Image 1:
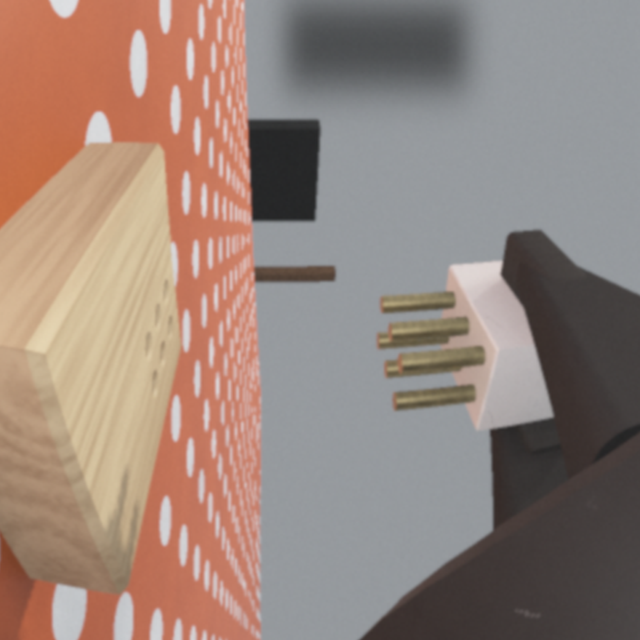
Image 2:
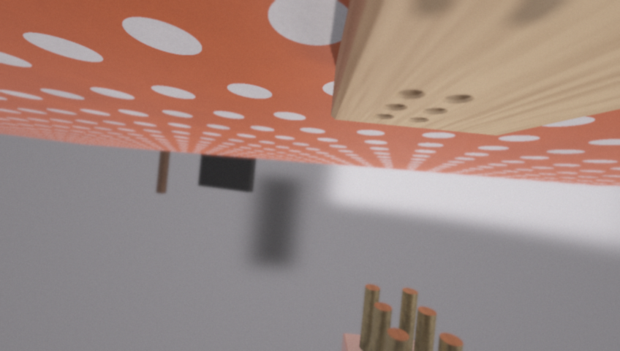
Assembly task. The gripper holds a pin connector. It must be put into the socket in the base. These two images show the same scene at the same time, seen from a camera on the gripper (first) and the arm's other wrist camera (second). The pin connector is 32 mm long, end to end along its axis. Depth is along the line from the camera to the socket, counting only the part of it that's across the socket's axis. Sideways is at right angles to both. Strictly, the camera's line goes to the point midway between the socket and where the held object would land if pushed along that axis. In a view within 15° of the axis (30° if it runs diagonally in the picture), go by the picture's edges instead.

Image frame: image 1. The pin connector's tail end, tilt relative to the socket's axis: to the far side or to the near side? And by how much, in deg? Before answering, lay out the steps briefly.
If it were straight, the pin connector would be seen about 101° from end-on
It's seen about 101° from end-on
Its tail end leans 101 - 101 = 0°
Answer: 0°
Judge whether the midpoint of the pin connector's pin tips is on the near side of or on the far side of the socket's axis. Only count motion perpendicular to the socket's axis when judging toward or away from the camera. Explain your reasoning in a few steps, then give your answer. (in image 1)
Image 1: leading end at (387, 351), socket at (160, 336)
Image 2: leading end at (405, 308), socket at (414, 109)
Let g be the gap along the axis, d the offset away from image 1's camera, and s the offset downward in image 1
s ≈ 2.8 mm
In image 1 it looks 35.9 mm out along the axis: 0.98 g + 0.2 d = 35.9
In image 2 it looks 1.7 mm across the axis (right is positive): -0.86 d - 0.51 s = 1.7
Solving: g = 37.4 mm, d = -3.6 mm
Answer: near side
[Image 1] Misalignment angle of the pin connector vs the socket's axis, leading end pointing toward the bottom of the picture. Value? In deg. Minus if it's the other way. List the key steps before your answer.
Leading end at (387, 351)
20 mm back along its center line: (502, 339)
If it were straight, that would be at (502, 339)
The difference has a component of 0.0 px toward the top of the picture
At about 5.71 px/mm, that's 0.0 / 5.71 = 0.0 mm
Its tail end leans asin(0.0 / 20) = 0° that way
Answer: 0
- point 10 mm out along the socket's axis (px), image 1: (219, 338)
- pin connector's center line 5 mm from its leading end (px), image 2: (402, 336)
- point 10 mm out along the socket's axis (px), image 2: (409, 159)
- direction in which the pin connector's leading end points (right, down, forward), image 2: [0.10, -1.00, 0.00]
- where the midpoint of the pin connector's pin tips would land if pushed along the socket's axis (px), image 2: (425, 102)
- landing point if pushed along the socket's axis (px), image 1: (155, 352)
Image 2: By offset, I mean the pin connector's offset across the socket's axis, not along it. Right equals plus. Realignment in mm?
-1.8 mm
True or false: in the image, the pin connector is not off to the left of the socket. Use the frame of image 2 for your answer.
True
